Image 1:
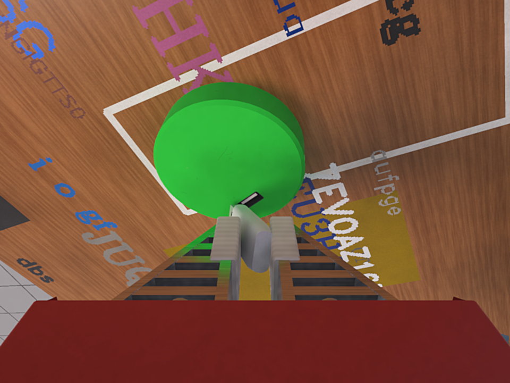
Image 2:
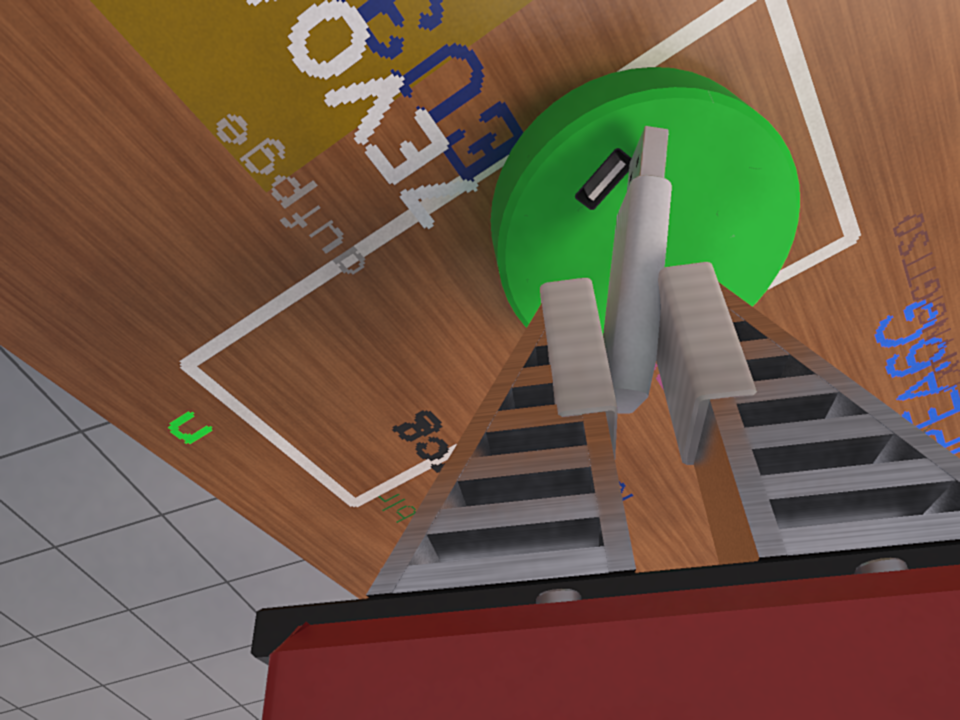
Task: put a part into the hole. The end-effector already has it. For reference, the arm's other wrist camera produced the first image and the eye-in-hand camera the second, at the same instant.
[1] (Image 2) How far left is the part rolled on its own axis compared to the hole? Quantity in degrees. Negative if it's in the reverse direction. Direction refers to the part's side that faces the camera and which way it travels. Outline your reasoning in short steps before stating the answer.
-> Across its tip, its midline runs from (636, 144) to (660, 148)
Matched to the hole, that would run from (640, 140) to (656, 152)
So it's rolled about 35° left
Final answer: +35
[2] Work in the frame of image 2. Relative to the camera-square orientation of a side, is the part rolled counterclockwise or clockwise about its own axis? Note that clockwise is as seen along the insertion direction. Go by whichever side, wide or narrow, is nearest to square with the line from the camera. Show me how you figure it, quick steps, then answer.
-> Across its tip, its midline runs from (636, 144) to (660, 148)
Square to the camera, that would run from (636, 146) to (660, 146)
So it's rolled about 11° clockwise
Final answer: clockwise
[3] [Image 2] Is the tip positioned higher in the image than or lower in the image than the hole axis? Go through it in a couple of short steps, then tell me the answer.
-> Tip at (648, 146), hole at (604, 179)
Gap along the axis ≈ 4.2 mm
Pushed straight in, it lands at (642, 139)
Its miss has a component of 40.0 px up in the image
Scale that way ≈ 4.9 px/mm
Offset = 40.0 / 4.9 = 8.2 mm
Final answer: higher
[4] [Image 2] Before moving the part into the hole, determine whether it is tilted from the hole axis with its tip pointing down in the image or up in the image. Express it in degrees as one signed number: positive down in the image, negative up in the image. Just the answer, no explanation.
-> -34
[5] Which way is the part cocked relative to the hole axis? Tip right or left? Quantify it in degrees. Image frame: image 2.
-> right, 13 degrees
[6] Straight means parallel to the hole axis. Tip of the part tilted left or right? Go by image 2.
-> Right
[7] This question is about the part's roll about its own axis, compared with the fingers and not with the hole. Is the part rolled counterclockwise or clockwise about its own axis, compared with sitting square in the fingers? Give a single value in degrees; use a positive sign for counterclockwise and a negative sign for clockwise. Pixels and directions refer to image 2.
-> -8
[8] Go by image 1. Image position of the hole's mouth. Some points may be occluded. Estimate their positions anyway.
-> (250, 201)
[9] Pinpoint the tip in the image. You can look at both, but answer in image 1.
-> (233, 216)
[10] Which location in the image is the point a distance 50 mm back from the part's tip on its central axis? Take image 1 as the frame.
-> (261, 250)
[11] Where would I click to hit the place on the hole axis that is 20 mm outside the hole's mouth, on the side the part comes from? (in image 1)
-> (246, 233)
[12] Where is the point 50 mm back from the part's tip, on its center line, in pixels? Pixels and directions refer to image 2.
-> (623, 393)
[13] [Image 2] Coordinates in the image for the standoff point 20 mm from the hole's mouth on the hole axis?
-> (630, 223)
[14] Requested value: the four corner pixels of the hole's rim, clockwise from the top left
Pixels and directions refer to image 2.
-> (617, 148), (634, 162), (592, 209), (575, 196)
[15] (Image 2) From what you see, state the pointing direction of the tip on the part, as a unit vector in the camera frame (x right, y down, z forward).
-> [0.16, -0.93, 0.31]
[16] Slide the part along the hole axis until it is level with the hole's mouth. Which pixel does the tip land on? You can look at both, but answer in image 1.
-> (234, 210)
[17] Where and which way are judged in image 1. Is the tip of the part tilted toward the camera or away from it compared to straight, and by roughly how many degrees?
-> Away from the camera, 35°
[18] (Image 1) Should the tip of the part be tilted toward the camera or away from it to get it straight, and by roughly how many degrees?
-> Toward the camera, 35°
